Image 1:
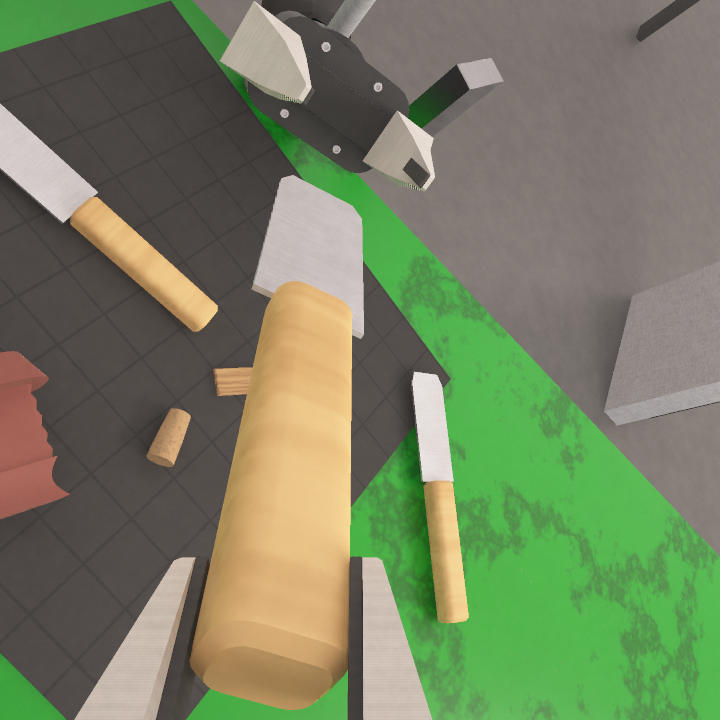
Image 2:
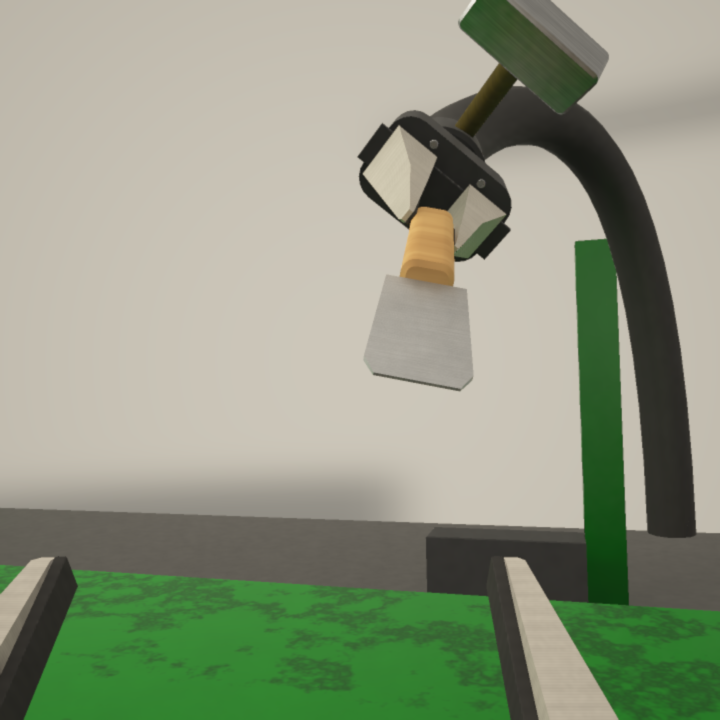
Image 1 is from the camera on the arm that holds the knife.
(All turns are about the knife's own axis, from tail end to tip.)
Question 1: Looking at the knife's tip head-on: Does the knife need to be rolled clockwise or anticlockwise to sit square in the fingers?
clockwise
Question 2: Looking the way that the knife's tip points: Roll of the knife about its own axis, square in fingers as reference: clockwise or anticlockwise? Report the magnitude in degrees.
clockwise, 28.6 deg
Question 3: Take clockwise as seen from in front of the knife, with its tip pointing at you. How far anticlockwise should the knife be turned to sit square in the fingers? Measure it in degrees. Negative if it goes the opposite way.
-28.6
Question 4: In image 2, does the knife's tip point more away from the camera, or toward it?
toward
